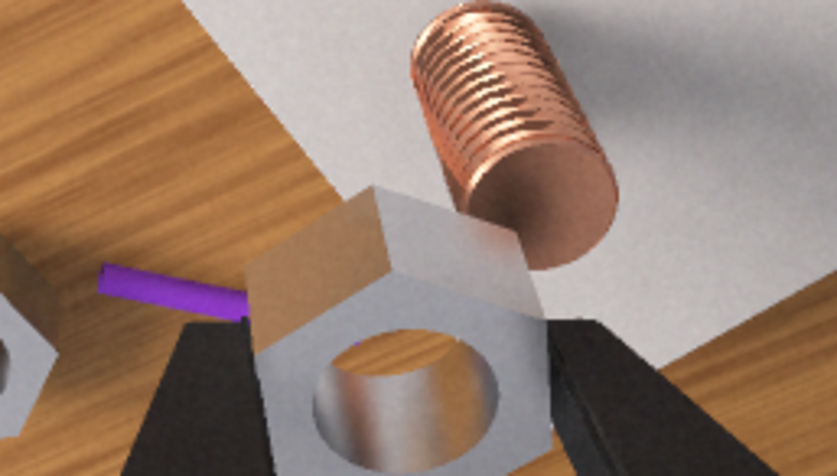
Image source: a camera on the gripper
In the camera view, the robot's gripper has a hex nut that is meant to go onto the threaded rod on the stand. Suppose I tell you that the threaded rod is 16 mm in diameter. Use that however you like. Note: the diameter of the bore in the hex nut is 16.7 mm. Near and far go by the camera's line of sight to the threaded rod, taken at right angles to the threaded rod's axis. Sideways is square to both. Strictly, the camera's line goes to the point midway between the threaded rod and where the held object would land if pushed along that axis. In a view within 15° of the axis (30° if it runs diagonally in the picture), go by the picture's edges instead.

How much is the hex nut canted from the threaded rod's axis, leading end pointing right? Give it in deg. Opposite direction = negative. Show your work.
Leading end at (385, 308)
10 mm back along its center line: (399, 376)
If it were straight, that would be at (401, 372)
The difference has a component of 2.8 px left
At about 10.97 px/mm, that's 2.8 / 10.97 = 0.3 mm
Its tail end leans asin(0.3 / 10) = 2° that way, so its leading end points right
So: 2
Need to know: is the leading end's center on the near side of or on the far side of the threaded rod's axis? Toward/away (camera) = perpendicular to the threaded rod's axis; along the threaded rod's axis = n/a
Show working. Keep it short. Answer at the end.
Leading end at (385, 308), threaded rod at (541, 208)
Gap along the axis ≈ 6.4 mm
Pushed straight on, it lands at (375, 271)
Its miss has a component of 12.0 px to the far side
Scale that way ≈ 8.44 px/mm
Offset = 12.0 / 8.44 = 1.4 mm
So: Far side
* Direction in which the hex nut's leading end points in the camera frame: [0.00, -0.48, 0.88]
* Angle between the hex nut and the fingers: 10°
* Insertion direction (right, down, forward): [-0.01, -0.43, 0.90]
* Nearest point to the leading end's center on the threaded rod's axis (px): (556, 243)
